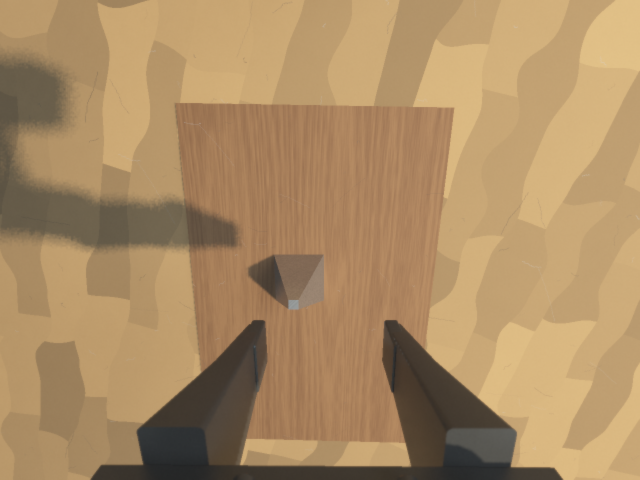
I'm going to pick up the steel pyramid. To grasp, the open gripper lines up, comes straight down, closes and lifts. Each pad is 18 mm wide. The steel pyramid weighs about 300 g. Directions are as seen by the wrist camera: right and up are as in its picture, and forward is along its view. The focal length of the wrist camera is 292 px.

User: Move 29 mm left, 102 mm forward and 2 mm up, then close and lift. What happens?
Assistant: It's held firmly, and lifts cleanly.

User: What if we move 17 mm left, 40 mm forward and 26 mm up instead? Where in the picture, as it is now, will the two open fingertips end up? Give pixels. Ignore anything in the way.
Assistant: (249, 272) and (337, 271)

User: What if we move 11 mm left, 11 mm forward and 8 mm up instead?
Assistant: (247, 316) and (354, 316)

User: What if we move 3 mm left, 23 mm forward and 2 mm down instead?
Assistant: (269, 329) and (368, 329)

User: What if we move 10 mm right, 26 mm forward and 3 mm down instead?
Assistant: (293, 329) and (390, 329)

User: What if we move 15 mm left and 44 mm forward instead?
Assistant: (254, 315) and (341, 315)

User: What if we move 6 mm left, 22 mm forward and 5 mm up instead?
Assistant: (263, 317) and (362, 317)

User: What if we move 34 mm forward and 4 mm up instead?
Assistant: (278, 313) and (370, 313)
